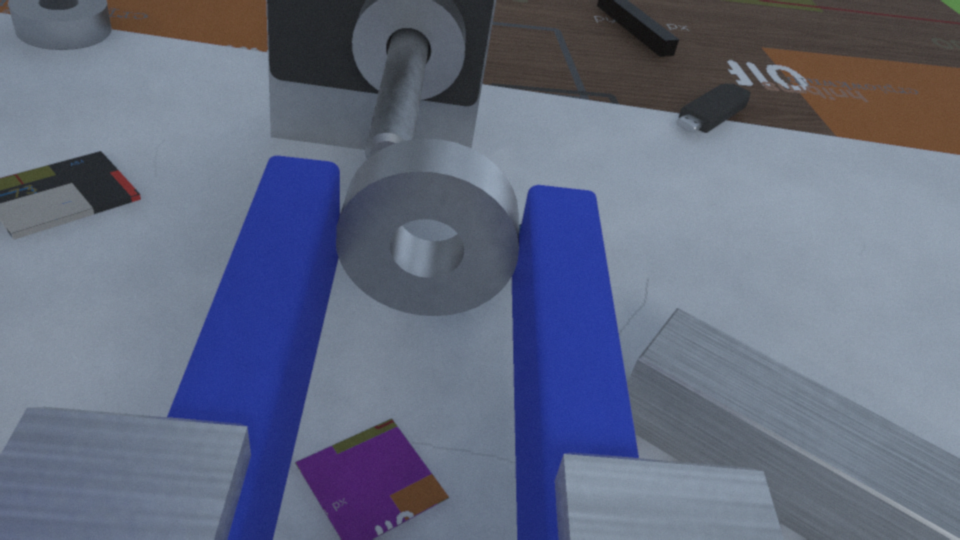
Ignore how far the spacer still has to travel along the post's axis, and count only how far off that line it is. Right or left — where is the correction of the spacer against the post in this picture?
Left
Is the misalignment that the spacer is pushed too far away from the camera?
No
